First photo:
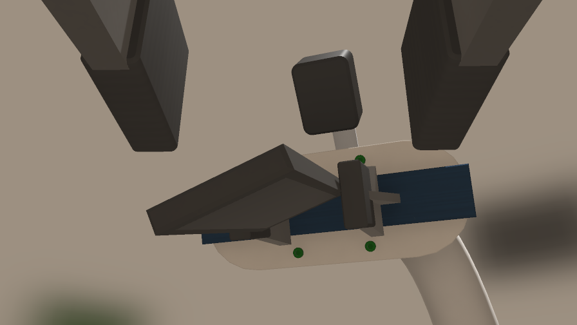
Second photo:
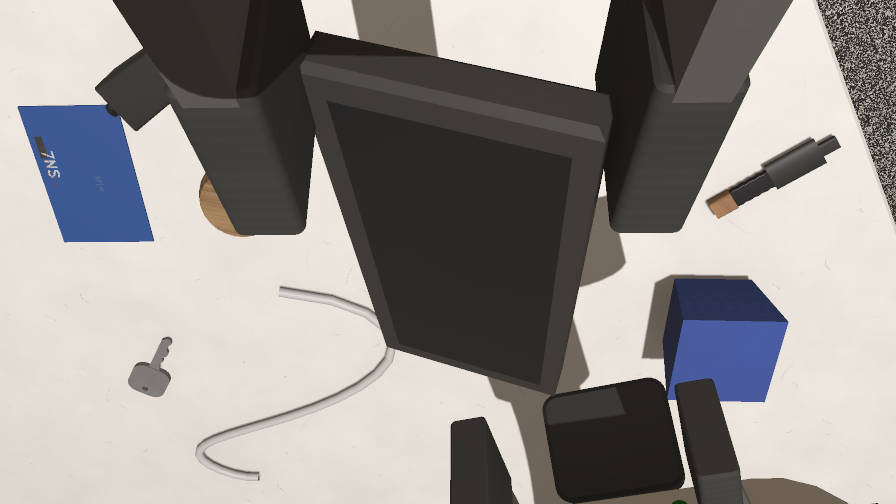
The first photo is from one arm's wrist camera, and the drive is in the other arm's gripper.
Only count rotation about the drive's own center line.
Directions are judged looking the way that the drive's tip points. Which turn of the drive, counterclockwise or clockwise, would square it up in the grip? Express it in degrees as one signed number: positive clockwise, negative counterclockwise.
-18
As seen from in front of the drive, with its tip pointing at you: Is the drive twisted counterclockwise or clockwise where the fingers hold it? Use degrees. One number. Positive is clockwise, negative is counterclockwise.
-18
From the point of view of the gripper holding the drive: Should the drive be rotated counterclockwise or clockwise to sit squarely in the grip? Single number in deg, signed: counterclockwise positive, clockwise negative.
18
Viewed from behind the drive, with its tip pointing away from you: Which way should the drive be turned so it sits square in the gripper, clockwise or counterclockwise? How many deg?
18° counterclockwise
